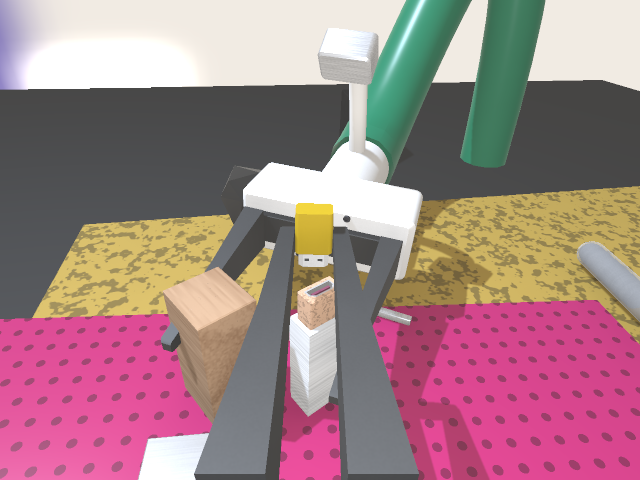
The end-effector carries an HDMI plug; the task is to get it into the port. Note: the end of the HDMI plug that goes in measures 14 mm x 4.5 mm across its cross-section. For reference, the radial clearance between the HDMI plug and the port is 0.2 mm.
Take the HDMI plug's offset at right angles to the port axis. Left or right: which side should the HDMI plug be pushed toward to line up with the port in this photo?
right

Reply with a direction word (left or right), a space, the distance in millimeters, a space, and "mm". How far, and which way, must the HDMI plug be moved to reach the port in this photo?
right 4 mm

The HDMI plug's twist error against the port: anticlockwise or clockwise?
The twist error is clockwise.

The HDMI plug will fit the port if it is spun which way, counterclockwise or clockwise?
counterclockwise

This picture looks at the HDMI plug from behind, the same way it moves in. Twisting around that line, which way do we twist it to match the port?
Counterclockwise.

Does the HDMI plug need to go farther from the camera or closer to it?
Farther from the camera, by 2 mm.
